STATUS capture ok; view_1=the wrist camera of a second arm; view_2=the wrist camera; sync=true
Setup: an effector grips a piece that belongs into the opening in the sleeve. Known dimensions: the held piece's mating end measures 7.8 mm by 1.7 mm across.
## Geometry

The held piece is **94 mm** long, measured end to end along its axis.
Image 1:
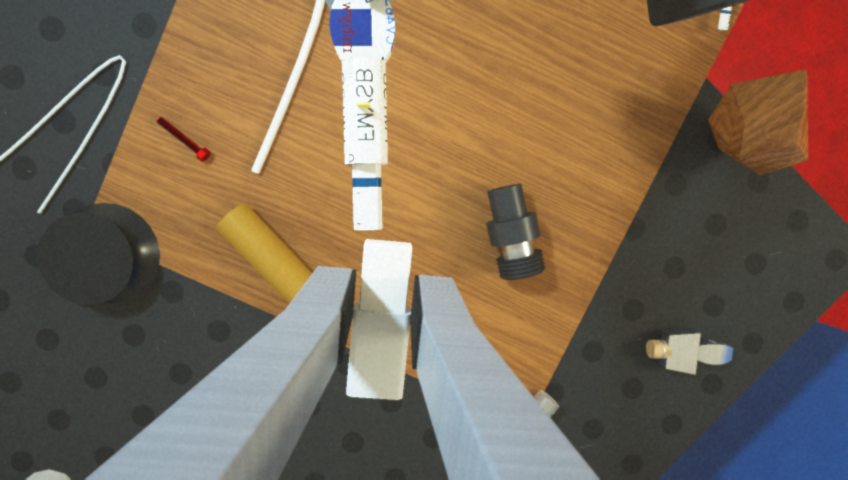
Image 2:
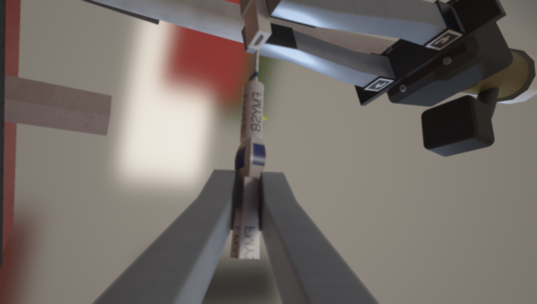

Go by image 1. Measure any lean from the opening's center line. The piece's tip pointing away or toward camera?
toward
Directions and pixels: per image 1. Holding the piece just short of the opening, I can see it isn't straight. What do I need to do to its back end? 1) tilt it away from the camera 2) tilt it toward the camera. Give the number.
2
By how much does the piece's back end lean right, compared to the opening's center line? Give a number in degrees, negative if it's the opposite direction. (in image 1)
-6
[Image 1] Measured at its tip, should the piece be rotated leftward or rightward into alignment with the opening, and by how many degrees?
Leftward, 6°
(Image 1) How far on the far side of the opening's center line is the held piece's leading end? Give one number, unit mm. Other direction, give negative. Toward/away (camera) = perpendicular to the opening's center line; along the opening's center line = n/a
-0.4
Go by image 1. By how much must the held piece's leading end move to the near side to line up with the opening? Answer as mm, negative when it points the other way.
-0.4
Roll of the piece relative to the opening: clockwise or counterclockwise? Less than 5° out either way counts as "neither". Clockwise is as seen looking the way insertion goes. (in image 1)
neither
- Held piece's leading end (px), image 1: (368, 229)
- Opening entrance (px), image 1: (388, 242)
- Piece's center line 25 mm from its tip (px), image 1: (365, 136)
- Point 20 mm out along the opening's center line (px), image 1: (395, 169)
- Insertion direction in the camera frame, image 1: [-0.10, 0.98, 0.16]
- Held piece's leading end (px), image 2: (254, 54)
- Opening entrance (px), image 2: (259, 40)
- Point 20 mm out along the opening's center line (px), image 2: (263, 76)
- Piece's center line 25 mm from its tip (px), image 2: (252, 101)
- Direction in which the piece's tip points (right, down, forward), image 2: [0.03, -0.96, 0.29]
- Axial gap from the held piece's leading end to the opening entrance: 3.2 mm
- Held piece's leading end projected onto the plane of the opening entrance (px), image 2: (254, 48)
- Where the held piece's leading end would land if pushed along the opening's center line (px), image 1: (367, 241)
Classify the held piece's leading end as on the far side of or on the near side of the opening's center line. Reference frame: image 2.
Far side
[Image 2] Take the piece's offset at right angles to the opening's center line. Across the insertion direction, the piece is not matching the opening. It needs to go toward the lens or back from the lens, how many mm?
Toward the lens, 5.3 mm.
